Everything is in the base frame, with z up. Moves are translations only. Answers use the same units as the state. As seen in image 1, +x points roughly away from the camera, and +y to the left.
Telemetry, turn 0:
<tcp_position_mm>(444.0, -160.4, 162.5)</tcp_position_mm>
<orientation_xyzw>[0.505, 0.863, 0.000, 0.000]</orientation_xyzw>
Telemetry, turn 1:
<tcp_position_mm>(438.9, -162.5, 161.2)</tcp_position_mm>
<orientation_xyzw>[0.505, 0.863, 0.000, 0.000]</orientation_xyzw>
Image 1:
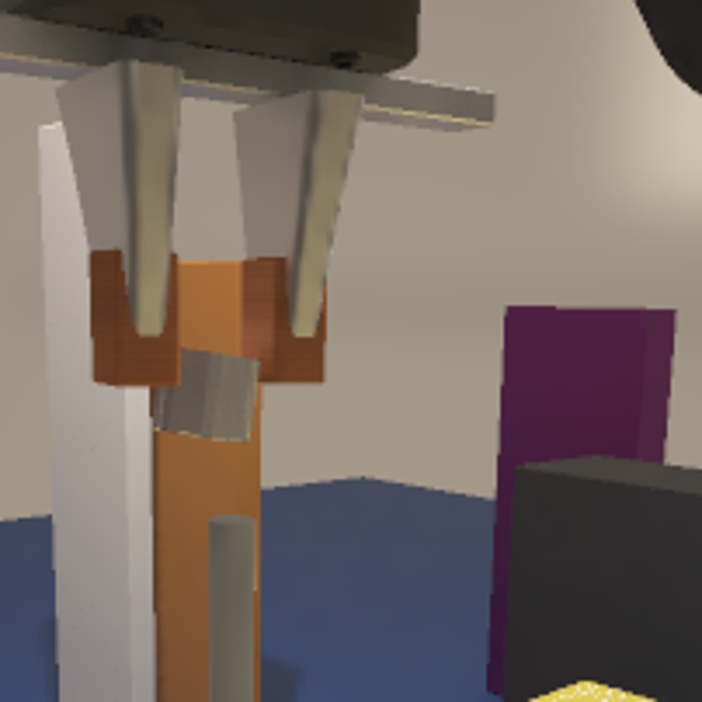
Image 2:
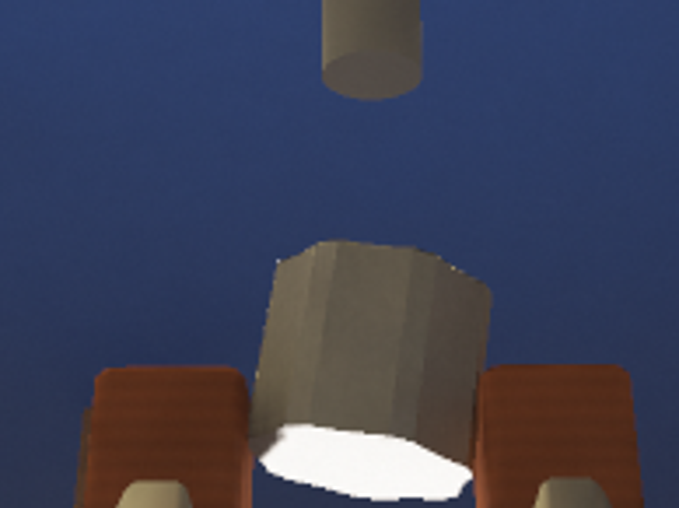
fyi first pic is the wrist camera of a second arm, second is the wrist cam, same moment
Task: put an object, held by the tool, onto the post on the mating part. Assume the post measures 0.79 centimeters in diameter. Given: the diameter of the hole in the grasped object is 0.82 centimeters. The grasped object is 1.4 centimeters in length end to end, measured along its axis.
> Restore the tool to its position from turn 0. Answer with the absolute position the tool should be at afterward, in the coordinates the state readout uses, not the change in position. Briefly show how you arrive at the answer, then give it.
Now at (438.9, -162.5, 161.2)
Move by (5.1, 2.1, 1.3)
x: 438.9 + 5.1 = 444.0
y: -162.5 + 2.1 = -160.4
z: 161.2 + 1.3 = 162.5
So: (444.0, -160.4, 162.5)
